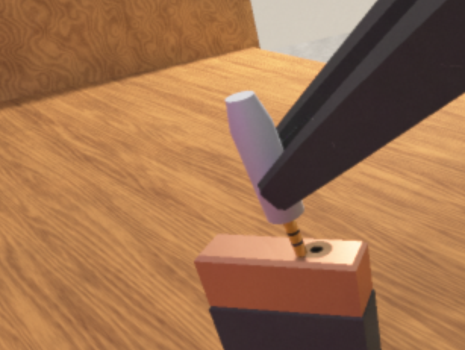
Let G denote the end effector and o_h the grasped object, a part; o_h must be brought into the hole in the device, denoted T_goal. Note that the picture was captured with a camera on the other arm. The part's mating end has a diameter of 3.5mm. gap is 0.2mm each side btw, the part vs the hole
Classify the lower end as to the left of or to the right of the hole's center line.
Left

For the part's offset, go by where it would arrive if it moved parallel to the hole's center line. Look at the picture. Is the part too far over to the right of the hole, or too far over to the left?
left

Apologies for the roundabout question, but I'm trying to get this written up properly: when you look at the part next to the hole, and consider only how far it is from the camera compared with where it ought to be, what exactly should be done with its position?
Move it farther from the camera

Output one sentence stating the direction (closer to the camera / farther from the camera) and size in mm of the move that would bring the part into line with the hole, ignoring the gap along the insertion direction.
Move it 2 mm farther from the camera.

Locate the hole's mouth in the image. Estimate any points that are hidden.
(316, 249)

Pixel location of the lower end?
(302, 254)

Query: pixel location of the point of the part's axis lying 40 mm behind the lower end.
(249, 120)

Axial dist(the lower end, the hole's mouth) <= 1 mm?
Yes

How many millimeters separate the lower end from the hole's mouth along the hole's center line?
0 mm

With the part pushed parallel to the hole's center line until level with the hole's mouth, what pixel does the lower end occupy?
(302, 255)

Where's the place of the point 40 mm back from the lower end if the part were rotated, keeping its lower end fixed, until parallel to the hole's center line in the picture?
(273, 115)

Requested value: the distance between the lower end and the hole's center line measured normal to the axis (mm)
5 mm
